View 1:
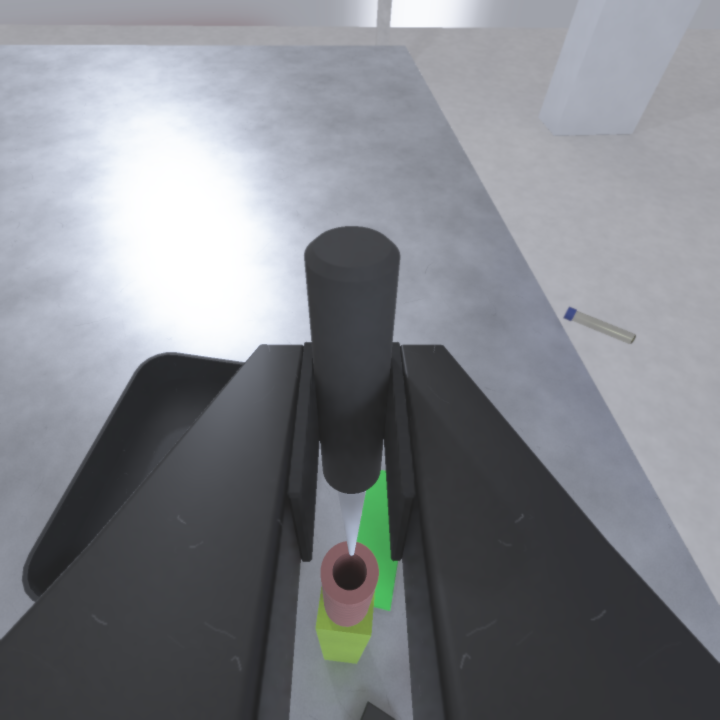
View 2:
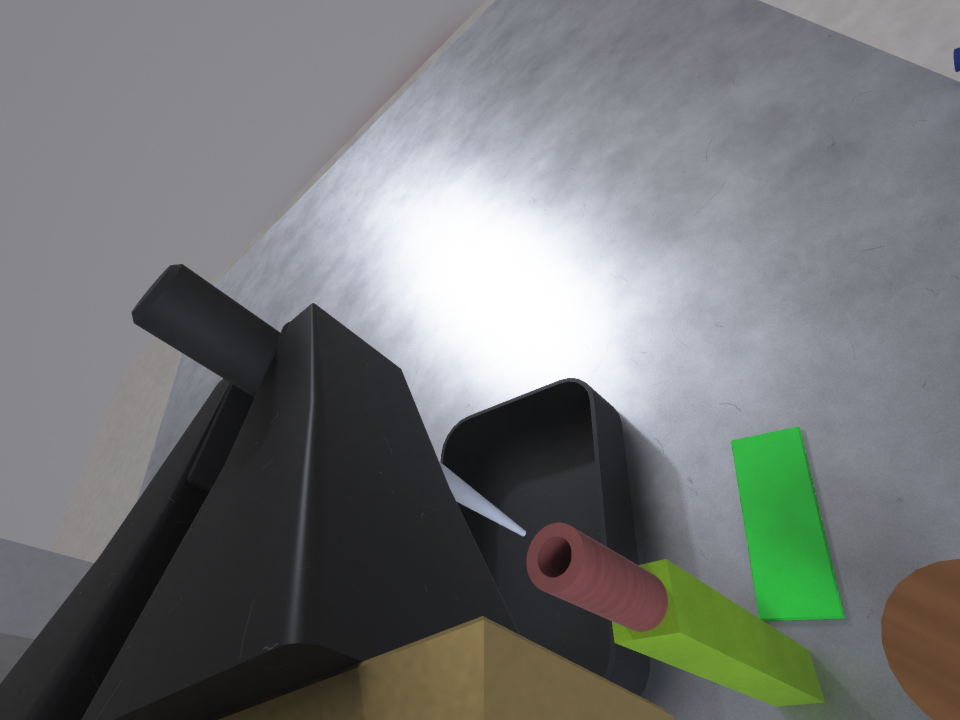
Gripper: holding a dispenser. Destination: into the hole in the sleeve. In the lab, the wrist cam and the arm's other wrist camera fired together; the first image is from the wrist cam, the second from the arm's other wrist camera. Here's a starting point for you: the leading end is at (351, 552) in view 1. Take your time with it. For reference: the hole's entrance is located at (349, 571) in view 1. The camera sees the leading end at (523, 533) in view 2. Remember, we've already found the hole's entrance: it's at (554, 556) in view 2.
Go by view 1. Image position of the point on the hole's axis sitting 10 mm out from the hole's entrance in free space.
(350, 561)
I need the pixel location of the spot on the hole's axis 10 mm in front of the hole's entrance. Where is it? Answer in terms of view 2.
(527, 542)
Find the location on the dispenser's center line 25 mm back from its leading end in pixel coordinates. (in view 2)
(439, 477)
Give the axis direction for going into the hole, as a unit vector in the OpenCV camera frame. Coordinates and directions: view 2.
[0.64, 0.49, 0.60]
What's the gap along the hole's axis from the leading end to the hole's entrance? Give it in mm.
11 mm
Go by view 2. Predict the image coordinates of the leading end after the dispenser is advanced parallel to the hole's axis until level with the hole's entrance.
(553, 549)
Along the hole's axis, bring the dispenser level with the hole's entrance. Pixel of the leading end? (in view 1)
(350, 564)
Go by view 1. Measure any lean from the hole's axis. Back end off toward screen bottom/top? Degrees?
Toward screen top, 7°
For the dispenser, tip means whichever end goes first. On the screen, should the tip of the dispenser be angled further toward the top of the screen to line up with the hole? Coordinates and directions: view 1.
Yes
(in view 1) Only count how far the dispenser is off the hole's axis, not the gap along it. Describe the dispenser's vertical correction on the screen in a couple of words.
Move it down
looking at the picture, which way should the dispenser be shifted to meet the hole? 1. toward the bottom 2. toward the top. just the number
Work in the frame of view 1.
1
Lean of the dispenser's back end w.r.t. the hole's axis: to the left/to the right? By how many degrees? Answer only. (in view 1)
2° left
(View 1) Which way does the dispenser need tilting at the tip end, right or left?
Left
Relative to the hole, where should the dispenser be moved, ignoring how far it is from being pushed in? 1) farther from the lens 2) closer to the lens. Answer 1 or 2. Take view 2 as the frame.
2
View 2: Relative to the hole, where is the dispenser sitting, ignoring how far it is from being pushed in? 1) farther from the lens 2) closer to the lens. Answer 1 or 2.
1
